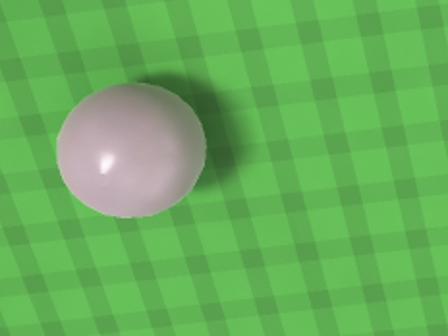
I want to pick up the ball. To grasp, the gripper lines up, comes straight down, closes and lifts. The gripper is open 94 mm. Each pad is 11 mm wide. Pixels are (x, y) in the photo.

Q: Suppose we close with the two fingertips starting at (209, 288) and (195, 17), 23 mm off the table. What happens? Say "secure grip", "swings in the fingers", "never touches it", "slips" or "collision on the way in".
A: slips
